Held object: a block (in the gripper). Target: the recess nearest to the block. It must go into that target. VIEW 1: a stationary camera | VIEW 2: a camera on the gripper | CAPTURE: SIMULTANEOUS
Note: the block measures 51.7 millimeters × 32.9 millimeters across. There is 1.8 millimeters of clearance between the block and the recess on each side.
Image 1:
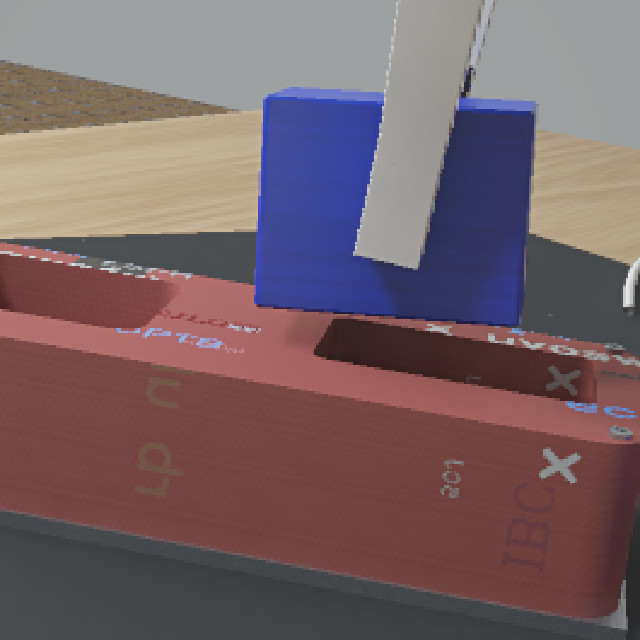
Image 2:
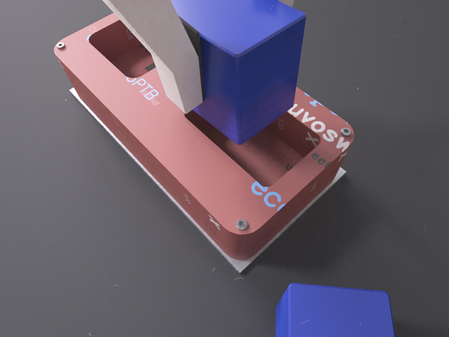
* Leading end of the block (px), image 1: (393, 303)
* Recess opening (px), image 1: (458, 358)
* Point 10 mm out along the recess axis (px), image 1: (465, 310)
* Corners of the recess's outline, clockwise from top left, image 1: (335, 315), (595, 359), (596, 406), (310, 356)
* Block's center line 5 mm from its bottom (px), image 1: (394, 279)
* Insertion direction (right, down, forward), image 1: [-0.13, 0.97, 0.19]
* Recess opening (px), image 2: (250, 126)
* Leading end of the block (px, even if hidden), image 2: (226, 96)
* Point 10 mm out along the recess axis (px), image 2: (251, 111)
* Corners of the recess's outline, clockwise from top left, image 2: (181, 113), (237, 75), (324, 139), (266, 190)
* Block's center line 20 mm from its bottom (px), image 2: (223, 57)
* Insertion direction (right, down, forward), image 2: [0.02, 0.52, 0.86]
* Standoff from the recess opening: 9 mm
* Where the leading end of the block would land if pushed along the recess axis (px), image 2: (226, 110)
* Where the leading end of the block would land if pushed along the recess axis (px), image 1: (386, 347)
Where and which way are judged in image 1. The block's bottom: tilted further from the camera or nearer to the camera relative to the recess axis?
Nearer
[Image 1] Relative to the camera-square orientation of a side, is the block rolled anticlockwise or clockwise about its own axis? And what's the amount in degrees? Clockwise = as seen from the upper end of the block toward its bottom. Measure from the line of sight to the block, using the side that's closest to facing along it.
5.0 deg clockwise
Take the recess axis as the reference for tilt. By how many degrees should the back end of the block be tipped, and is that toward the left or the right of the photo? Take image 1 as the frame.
5.1°, toward the right.
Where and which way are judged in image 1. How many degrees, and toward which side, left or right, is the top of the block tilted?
5.1 degrees, left
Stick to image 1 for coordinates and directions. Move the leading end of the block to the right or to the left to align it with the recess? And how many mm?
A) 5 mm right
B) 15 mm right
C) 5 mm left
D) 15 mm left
B
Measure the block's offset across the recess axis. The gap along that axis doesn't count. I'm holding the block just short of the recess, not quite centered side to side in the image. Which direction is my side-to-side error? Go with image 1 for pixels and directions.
Leftward.
